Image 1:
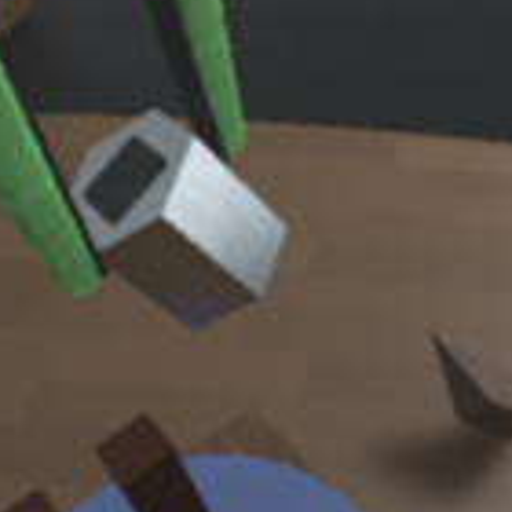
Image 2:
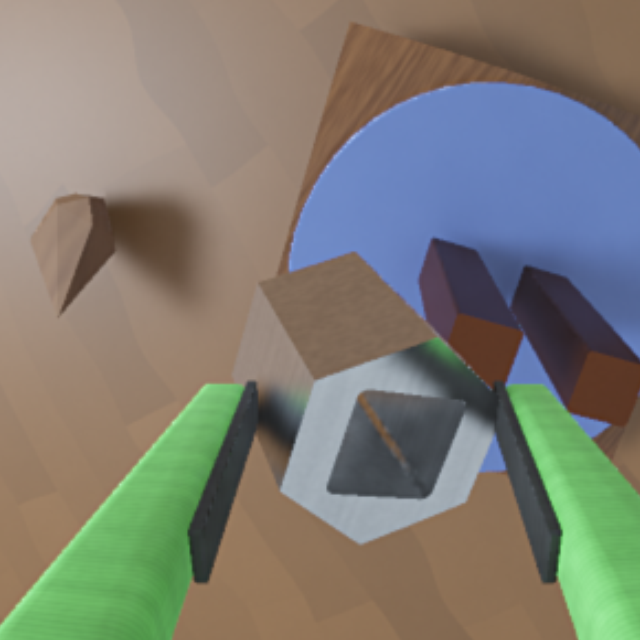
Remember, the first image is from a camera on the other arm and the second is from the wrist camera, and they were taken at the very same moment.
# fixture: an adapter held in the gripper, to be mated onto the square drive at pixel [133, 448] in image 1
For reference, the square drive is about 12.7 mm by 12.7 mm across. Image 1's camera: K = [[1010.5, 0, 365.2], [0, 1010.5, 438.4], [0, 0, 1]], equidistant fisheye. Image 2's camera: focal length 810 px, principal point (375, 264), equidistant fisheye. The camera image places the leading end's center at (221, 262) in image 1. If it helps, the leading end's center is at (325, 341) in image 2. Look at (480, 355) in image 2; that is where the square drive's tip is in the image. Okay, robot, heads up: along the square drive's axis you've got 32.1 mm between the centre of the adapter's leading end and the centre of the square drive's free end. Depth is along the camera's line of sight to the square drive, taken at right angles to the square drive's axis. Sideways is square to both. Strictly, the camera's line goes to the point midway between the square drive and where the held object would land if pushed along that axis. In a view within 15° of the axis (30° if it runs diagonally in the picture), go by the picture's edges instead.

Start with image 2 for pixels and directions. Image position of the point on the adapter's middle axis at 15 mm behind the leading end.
(362, 396)
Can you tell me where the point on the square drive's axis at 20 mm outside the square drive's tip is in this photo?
(496, 398)
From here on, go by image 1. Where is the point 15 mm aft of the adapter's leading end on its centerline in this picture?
(168, 217)
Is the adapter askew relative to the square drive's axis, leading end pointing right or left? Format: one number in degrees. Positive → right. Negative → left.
+21
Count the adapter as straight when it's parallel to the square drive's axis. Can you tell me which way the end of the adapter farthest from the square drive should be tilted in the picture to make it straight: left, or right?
Right
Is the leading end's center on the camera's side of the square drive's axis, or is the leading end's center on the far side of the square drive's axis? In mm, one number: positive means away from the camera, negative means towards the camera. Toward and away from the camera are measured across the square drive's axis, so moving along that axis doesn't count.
+0.4
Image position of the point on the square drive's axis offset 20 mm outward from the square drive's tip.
(95, 382)
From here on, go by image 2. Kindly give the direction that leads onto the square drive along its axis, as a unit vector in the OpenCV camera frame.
[0.00, -0.23, 0.97]
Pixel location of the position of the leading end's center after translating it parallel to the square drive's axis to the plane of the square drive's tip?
(336, 281)
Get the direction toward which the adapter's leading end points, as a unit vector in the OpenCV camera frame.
[-0.34, -0.35, 0.87]
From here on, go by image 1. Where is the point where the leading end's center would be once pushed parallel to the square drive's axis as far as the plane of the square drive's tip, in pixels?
(267, 381)
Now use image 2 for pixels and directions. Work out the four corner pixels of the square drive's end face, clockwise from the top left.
(457, 312), (525, 331), (501, 395), (435, 377)
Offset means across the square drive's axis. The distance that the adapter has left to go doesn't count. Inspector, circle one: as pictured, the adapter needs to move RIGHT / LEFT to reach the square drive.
Right
